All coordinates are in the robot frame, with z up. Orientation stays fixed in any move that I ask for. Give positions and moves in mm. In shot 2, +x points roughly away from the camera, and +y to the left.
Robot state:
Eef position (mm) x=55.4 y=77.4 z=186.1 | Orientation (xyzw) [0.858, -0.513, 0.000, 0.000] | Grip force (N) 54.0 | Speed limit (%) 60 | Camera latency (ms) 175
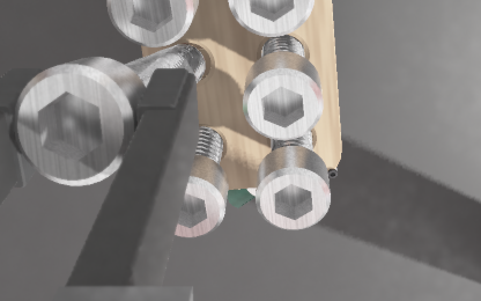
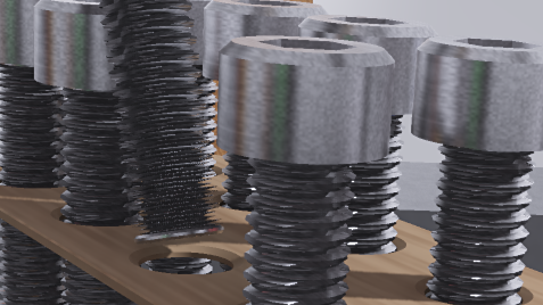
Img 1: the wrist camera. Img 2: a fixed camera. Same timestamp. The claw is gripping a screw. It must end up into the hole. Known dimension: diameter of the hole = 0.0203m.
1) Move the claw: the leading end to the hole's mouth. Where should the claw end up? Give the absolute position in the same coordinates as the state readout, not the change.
x=54.8 y=75.8 z=181.9
